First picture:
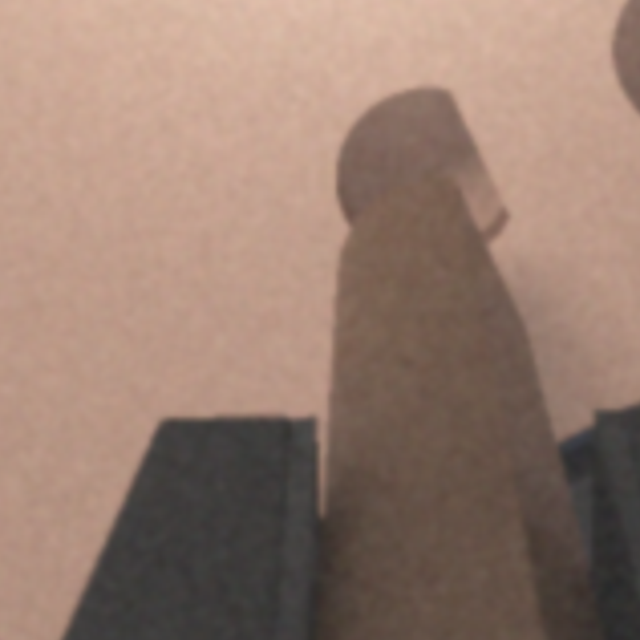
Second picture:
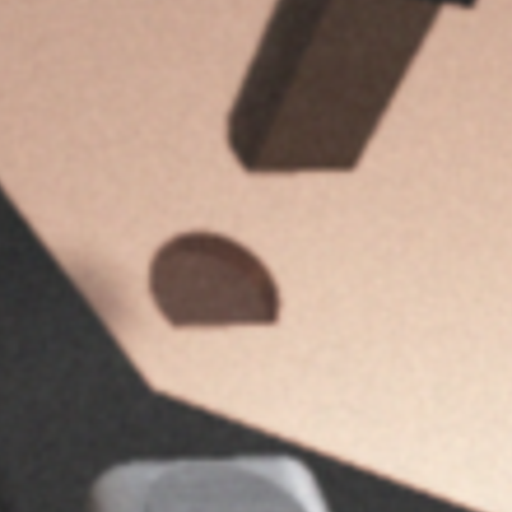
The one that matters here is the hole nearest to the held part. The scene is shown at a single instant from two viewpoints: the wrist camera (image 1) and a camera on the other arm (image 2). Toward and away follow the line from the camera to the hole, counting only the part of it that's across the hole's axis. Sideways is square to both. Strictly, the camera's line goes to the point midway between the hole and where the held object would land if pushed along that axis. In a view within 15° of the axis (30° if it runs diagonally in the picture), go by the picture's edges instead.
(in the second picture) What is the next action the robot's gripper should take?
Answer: It's lined up and straight, so slide it straight in.
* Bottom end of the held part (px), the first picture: x=438, y=276
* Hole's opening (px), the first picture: x=428, y=178
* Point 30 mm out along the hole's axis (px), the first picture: x=444, y=299
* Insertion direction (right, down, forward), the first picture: [-0.07, -0.12, 0.99]
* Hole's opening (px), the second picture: x=213, y=289
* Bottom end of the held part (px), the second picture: x=289, y=143
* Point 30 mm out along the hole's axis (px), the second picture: x=292, y=125
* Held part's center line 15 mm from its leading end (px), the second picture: x=336, y=45
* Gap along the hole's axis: 0.0271 m
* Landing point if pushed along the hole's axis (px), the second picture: x=219, y=288
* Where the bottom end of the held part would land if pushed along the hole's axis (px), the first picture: x=424, y=171
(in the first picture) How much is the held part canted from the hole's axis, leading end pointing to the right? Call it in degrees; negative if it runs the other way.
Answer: 0
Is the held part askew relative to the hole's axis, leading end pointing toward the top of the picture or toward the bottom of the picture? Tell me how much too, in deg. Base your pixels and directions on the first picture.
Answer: 0°
